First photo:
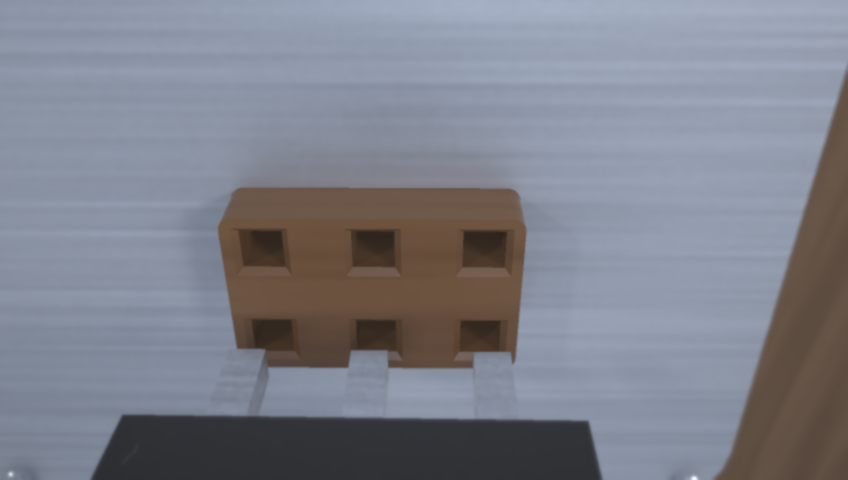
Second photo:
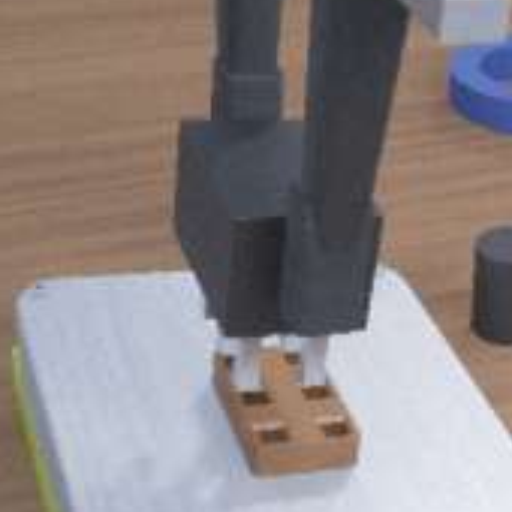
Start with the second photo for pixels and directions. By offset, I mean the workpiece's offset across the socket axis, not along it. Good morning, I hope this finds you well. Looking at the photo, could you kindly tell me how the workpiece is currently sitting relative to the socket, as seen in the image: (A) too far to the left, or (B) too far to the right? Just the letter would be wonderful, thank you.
A
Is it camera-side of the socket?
Yes.
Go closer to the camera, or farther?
Farther.
